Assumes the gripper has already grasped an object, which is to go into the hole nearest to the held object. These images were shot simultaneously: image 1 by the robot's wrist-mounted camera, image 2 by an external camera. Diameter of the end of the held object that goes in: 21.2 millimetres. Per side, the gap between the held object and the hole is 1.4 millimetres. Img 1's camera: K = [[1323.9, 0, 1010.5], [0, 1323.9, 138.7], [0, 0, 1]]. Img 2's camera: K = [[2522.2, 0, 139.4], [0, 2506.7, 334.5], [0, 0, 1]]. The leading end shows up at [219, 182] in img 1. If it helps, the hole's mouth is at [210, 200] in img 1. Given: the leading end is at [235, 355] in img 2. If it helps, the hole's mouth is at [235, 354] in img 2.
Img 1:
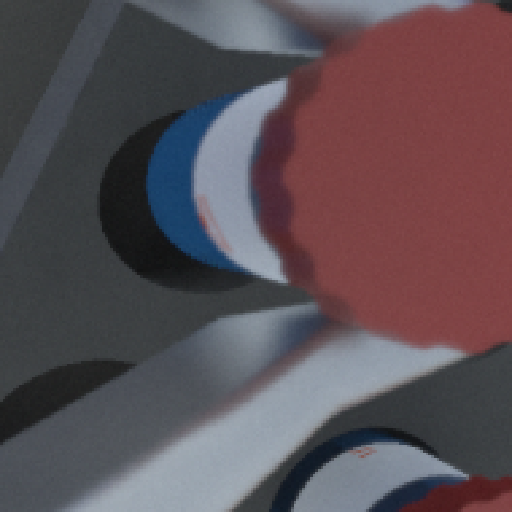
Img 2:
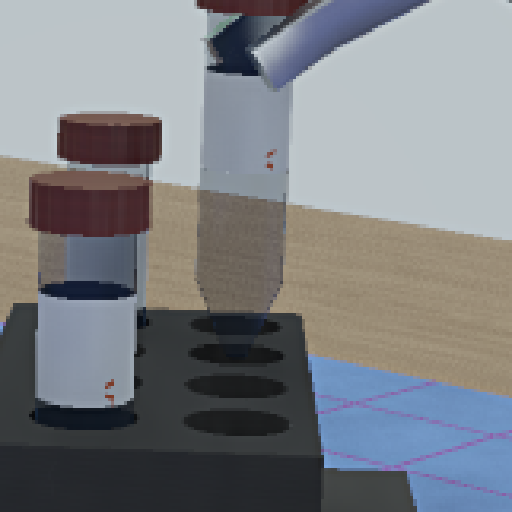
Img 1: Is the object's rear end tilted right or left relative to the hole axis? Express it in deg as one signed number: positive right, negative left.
0

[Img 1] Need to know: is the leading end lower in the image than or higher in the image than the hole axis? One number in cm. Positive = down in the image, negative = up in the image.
-0.23

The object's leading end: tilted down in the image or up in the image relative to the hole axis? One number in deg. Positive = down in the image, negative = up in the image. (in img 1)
1

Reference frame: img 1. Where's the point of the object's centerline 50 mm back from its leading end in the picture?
[321, 180]

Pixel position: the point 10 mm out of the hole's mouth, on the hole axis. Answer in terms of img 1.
[226, 202]

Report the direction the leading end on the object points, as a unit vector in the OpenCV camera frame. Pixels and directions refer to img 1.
[-0.66, 0.03, 0.75]

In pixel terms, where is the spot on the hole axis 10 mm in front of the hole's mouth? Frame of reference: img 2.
[237, 314]

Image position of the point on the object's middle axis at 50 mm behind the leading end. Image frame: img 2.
[245, 154]

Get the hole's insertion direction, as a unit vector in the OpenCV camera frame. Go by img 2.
[-0.03, 0.98, 0.22]

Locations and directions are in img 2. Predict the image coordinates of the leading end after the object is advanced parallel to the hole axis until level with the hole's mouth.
[235, 356]

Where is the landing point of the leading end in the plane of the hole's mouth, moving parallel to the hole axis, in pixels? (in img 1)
[218, 182]

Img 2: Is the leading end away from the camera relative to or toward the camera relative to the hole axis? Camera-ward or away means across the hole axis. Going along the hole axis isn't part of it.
Toward

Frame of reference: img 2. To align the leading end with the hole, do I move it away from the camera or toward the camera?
Away
